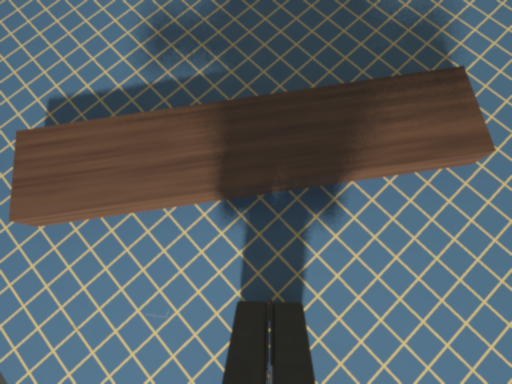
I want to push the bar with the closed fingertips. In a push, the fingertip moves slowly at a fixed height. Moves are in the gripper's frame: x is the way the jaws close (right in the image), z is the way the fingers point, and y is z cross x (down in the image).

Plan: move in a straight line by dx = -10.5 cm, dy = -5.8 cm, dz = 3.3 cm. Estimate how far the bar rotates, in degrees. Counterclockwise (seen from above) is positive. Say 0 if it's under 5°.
-17

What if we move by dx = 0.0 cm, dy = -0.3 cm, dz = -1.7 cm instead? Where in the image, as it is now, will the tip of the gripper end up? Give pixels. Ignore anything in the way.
(270, 342)
